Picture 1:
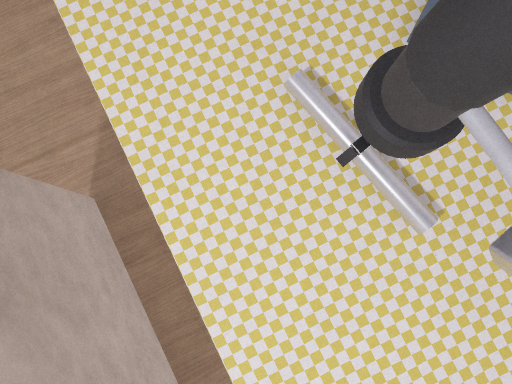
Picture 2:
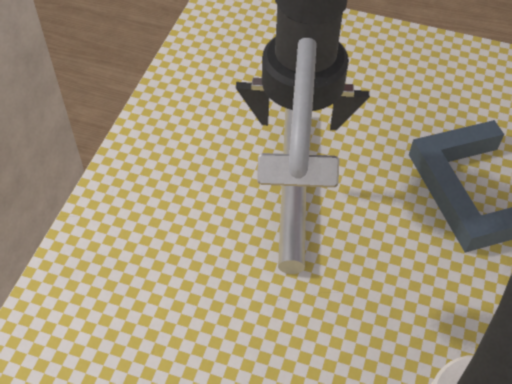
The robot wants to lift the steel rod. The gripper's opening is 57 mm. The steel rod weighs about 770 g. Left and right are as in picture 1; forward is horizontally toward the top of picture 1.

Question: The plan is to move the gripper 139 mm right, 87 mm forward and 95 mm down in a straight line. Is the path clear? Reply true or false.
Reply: false
